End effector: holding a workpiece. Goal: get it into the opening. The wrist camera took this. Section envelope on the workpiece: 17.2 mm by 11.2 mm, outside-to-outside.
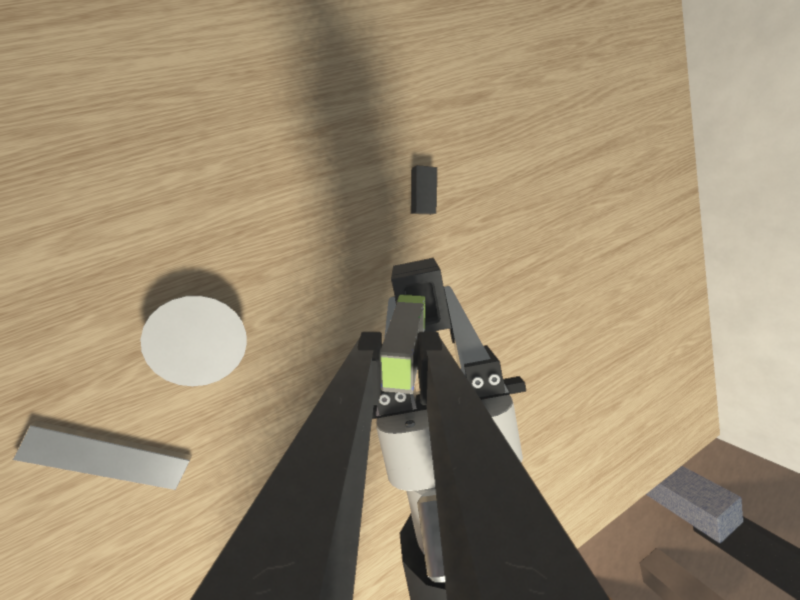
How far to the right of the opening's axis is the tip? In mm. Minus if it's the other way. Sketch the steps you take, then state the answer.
Tip at (412, 312), opening at (421, 304)
Gap along the axis ≈ 6.4 mm
Pushed straight in, it lands at (412, 307)
Its miss has a component of 10.1 px to the left
Scale that way ≈ 2.17 px/mm
Offset = 10.1 / 2.17 = 4.7 mm
Answer: -4.7

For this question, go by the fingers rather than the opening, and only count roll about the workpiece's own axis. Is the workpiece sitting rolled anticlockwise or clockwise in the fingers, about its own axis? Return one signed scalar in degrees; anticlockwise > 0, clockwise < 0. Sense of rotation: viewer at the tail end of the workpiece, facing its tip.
1

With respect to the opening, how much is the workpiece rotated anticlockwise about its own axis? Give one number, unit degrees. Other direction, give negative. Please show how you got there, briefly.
Across its tip, its midline runs from (401, 311) to (423, 312)
Matched to the opening, that would run from (401, 313) to (423, 310)
So it's rolled about 12° clockwise
Answer: -12

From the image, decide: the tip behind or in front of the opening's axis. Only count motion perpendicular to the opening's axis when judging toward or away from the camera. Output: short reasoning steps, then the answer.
Tip at (412, 312), opening at (421, 304)
Gap along the axis ≈ 6.4 mm
Pushed straight in, it lands at (412, 307)
Its miss has a component of 2.1 px away from the viewer
Scale that way ≈ 2.08 px/mm
Offset = 2.1 / 2.08 = 1.0 mm
Answer: behind

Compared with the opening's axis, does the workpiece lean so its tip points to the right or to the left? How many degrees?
10 deg right

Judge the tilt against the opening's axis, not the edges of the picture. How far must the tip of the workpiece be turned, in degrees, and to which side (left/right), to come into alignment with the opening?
10 degrees, left

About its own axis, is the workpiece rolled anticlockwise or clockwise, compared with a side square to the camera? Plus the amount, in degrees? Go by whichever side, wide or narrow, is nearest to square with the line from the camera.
12 deg anticlockwise

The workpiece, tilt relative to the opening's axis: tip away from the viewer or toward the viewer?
toward
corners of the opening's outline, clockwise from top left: (403, 287), (431, 282), (439, 320), (412, 326)
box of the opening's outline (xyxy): [403, 282, 439, 326]
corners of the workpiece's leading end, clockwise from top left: (401, 295), (423, 296), (423, 327), (401, 326)
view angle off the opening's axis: 16 deg
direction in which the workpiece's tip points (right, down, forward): [0.16, -0.47, 0.87]
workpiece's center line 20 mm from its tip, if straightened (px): (413, 327)
